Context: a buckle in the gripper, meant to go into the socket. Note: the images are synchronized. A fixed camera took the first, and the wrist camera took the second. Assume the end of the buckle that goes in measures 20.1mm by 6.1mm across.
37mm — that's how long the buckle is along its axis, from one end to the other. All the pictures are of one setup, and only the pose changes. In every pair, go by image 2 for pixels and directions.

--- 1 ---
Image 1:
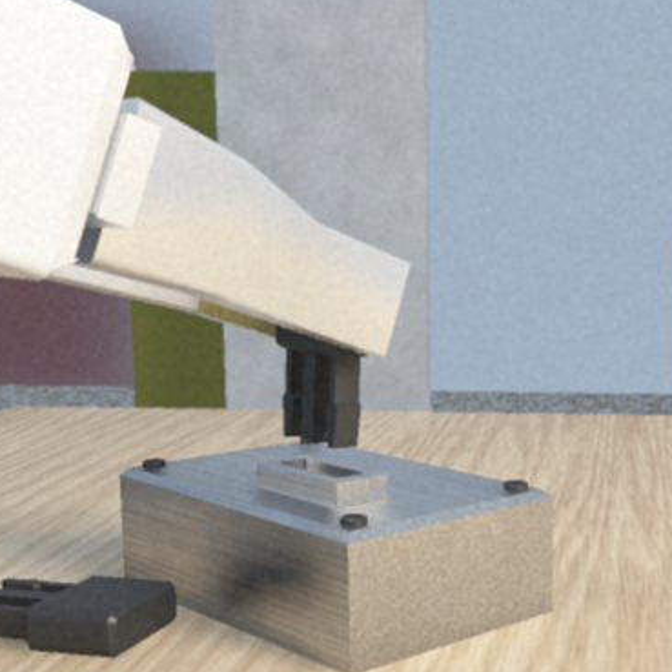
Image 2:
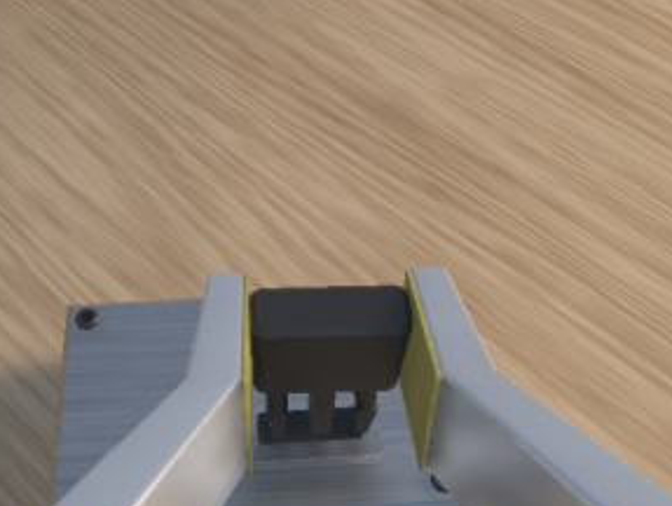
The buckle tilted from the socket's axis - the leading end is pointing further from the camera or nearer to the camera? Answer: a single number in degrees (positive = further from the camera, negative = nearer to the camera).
-4
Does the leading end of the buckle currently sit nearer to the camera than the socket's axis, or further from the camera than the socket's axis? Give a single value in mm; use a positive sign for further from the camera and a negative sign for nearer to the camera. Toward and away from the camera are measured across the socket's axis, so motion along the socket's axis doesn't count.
-0.9
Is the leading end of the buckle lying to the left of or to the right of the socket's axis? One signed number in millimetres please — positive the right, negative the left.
1.7
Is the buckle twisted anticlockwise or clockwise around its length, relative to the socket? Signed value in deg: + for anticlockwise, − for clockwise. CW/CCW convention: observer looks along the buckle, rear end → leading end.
-2
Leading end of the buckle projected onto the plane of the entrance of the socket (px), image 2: (317,430)

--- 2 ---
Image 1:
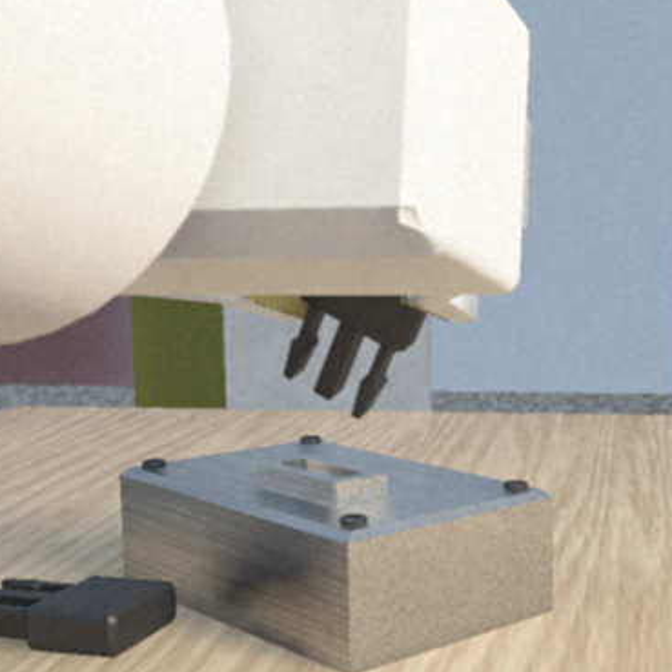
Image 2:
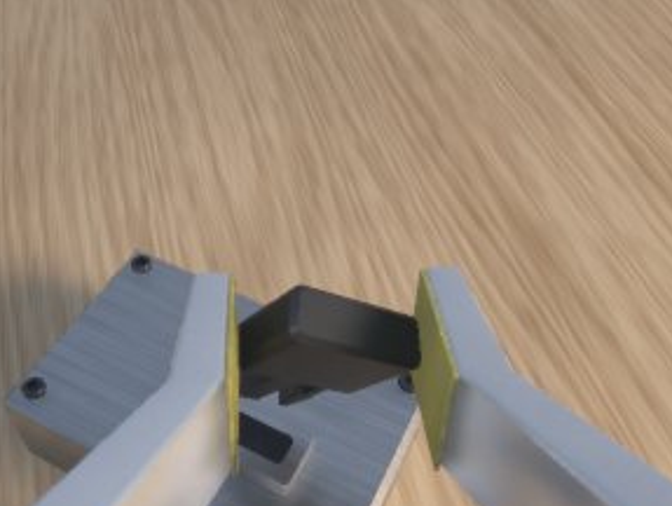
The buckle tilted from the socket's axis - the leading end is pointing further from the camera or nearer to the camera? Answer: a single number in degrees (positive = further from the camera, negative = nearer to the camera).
18
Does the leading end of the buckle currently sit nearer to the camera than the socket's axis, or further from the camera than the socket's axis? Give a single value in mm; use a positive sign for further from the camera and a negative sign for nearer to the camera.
1.6
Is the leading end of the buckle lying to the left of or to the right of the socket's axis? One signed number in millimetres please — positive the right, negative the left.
1.1
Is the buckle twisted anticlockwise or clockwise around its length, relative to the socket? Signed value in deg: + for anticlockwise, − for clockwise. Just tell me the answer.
30
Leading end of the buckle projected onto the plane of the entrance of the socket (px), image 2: (247,422)

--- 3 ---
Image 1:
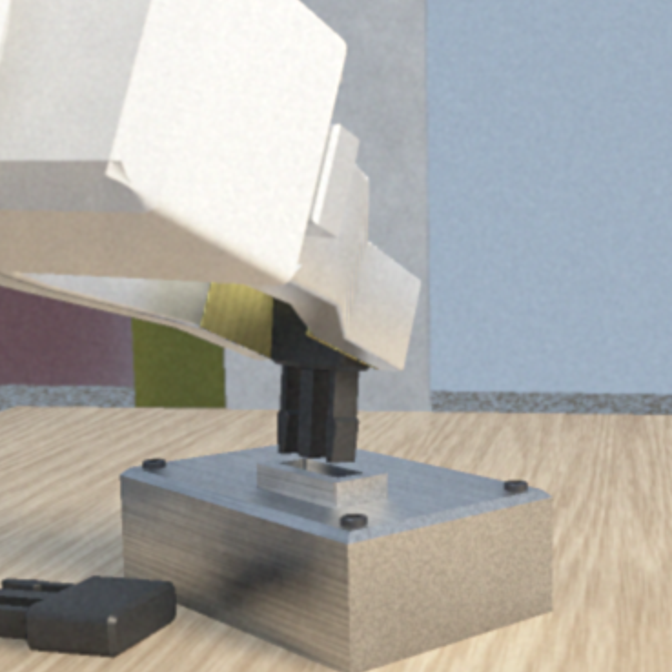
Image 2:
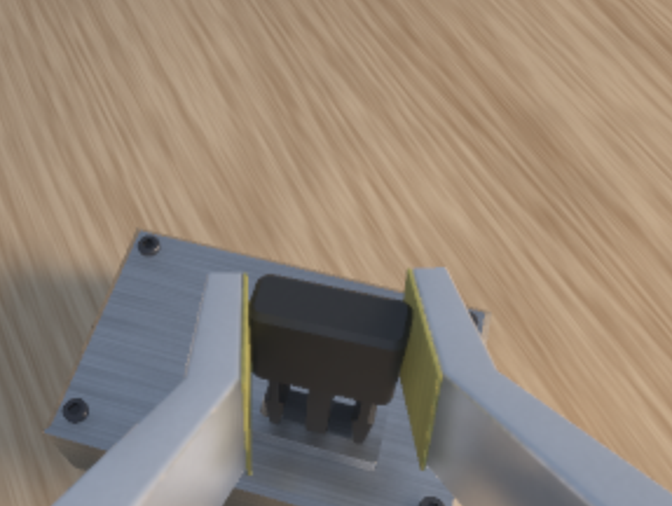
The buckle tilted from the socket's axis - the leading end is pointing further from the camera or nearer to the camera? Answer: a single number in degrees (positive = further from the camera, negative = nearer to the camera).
-6
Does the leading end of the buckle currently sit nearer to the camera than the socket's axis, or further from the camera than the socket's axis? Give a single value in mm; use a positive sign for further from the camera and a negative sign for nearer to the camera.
-2.3
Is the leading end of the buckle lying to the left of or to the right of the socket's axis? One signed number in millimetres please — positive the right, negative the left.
1.0
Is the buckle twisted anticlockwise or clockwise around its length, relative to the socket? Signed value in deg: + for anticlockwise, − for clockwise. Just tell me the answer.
1
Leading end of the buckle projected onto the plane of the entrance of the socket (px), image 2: (318,424)

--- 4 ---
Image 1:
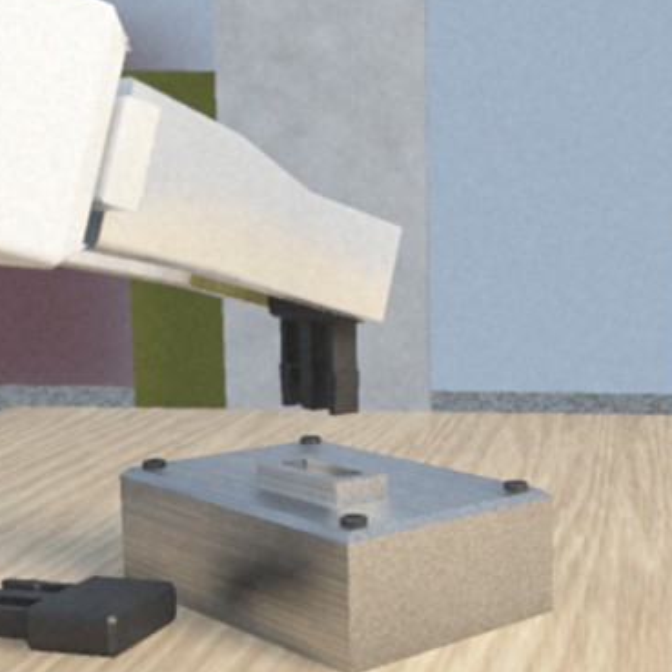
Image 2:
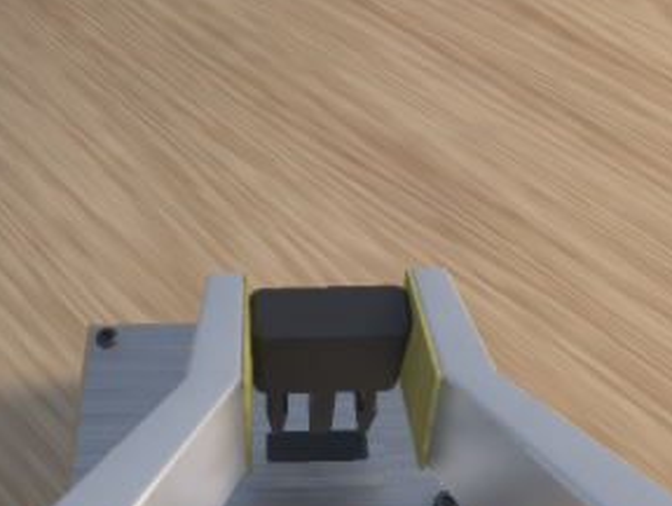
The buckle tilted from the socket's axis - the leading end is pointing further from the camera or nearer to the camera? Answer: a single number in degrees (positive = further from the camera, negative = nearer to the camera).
0
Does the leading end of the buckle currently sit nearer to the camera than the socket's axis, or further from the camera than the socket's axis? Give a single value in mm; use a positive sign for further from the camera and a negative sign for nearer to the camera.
0.0
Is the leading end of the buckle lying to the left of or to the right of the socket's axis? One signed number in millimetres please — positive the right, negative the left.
0.0
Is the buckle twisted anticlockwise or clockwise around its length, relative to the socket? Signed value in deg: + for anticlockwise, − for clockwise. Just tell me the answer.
0
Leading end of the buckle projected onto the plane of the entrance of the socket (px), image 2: (316,445)

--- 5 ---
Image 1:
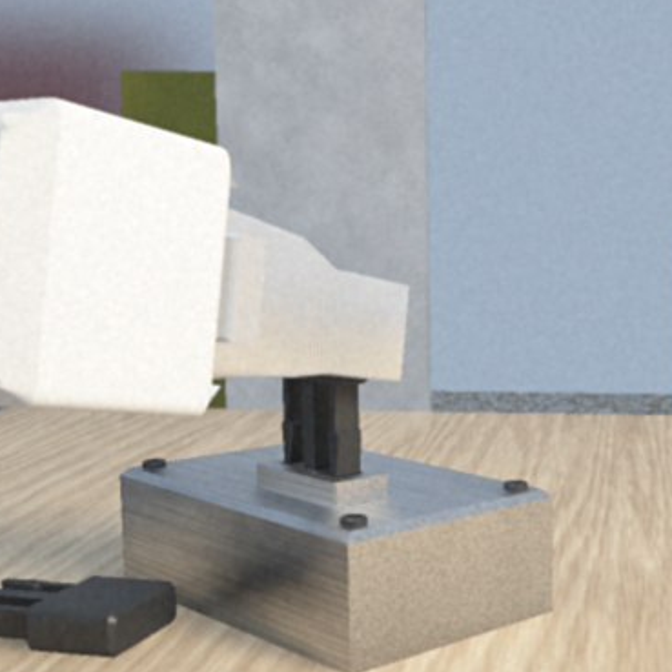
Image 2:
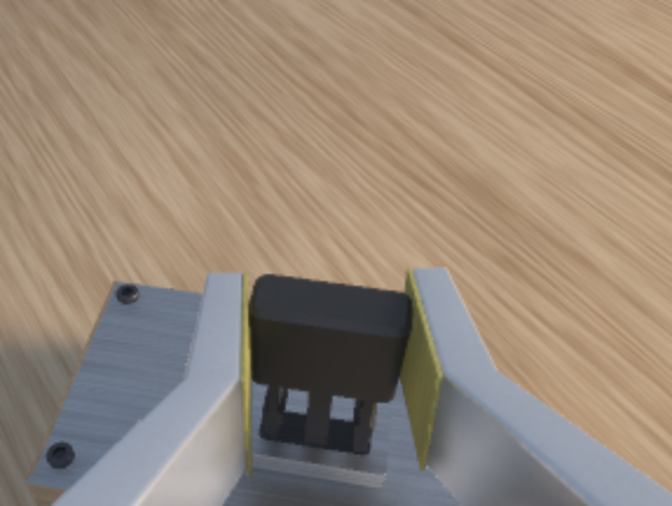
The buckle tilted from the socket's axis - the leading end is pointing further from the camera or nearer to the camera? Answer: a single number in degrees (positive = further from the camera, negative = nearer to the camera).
0
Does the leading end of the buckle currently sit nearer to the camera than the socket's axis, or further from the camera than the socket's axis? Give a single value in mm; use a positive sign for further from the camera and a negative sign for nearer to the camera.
0.0
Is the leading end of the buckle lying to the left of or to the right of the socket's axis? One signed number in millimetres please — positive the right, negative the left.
0.3
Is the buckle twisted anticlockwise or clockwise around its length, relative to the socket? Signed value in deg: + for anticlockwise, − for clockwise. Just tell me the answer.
0
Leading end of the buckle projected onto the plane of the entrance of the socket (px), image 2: (317,431)
